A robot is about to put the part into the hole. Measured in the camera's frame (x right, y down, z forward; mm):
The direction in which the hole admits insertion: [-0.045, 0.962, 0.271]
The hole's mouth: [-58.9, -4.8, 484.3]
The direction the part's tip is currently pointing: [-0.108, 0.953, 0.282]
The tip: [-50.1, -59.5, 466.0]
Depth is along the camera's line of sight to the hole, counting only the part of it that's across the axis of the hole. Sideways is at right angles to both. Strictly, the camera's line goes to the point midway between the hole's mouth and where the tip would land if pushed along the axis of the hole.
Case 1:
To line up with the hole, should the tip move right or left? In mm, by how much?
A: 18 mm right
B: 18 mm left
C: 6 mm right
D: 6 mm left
D
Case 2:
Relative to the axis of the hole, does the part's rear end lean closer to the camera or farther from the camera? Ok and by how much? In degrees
1° closer
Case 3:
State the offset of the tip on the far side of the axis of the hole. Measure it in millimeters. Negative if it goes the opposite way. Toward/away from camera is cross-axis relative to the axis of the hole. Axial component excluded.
-3
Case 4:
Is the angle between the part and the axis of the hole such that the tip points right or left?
left
